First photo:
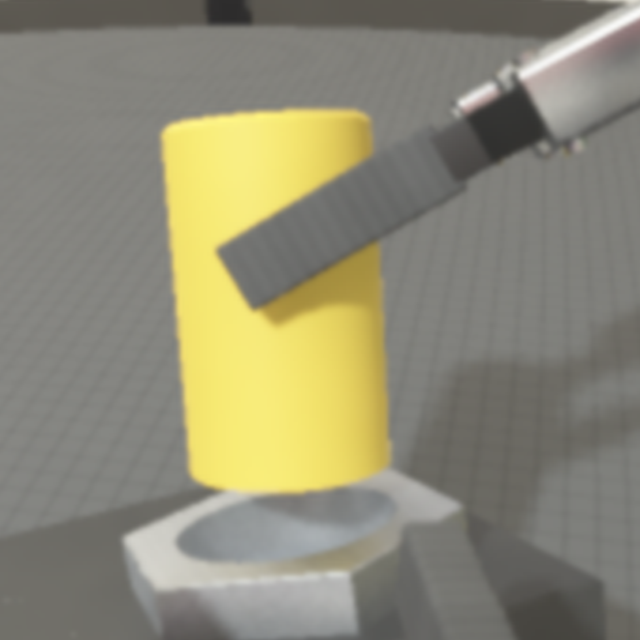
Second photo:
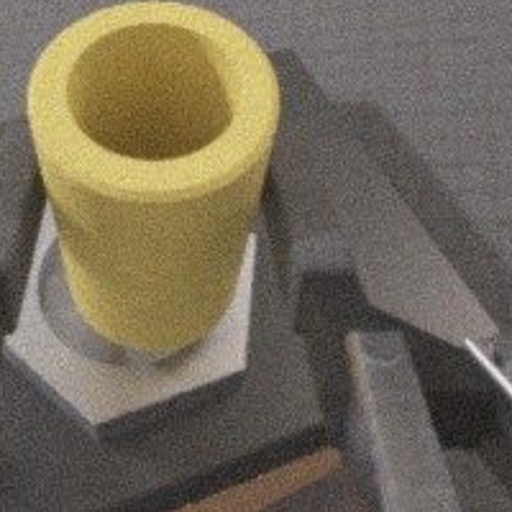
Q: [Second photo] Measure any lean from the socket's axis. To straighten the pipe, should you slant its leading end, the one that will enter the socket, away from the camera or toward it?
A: toward

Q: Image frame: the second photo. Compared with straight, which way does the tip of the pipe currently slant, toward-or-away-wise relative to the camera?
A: Away from the camera

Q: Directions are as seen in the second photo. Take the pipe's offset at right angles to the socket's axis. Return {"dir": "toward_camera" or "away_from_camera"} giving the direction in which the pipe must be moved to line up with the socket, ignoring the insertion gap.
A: {"dir": "away_from_camera"}

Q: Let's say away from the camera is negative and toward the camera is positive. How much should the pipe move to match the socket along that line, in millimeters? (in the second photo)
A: -2.6 mm

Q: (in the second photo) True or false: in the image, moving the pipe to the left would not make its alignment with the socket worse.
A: True
